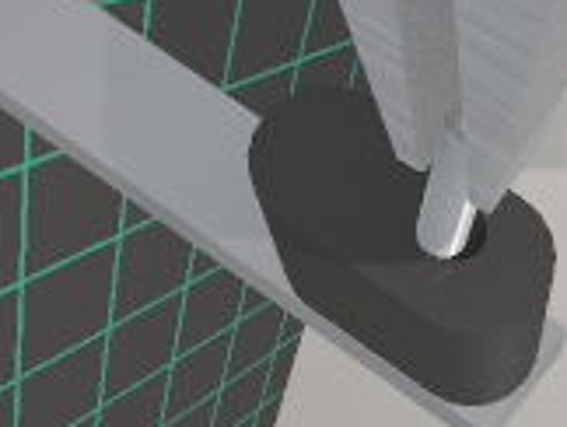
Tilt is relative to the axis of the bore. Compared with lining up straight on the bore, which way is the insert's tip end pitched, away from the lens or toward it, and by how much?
Toward the lens, 9°

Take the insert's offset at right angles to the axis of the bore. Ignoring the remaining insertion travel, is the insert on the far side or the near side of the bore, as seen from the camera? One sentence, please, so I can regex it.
It is on the near side.

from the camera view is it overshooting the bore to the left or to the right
to the left

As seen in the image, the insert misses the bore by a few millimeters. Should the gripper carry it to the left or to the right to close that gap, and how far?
To the right, 2.1 mm

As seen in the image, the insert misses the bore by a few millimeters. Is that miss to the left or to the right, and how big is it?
To the left, 2.1 mm

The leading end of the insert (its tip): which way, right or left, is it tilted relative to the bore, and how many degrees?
Left, 11°
